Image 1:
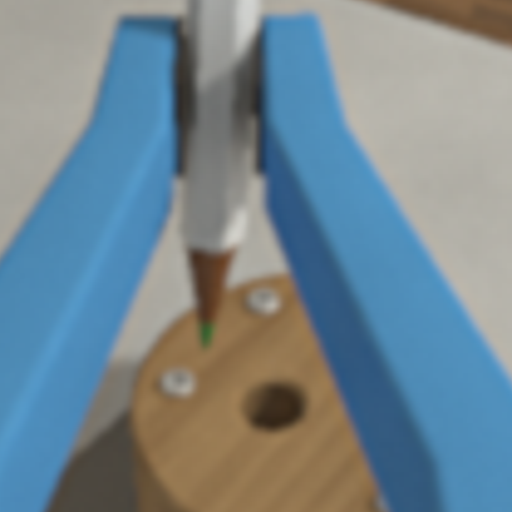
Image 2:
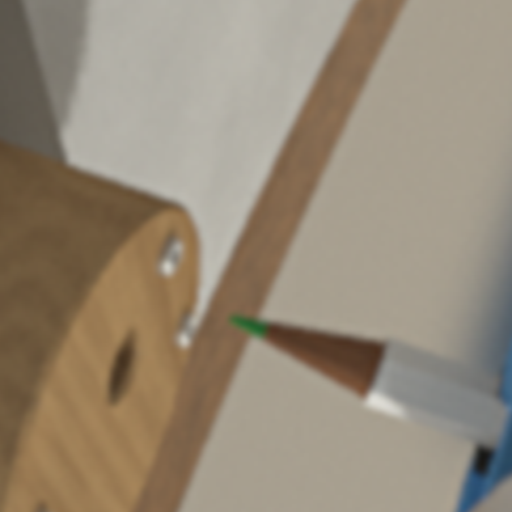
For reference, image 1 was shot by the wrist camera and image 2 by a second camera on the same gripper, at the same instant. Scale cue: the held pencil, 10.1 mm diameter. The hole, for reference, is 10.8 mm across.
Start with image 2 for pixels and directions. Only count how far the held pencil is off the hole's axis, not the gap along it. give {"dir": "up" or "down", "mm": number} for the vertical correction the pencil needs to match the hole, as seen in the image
{"dir": "down", "mm": 10.9}
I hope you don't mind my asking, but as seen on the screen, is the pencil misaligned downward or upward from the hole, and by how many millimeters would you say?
Upward, 10.9 mm
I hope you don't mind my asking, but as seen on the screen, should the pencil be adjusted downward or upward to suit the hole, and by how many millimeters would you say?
Downward, 10.9 mm
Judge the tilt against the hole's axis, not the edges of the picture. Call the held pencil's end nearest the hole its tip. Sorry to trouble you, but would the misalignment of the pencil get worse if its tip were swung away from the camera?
No
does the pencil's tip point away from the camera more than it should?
no
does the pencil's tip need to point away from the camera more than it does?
yes
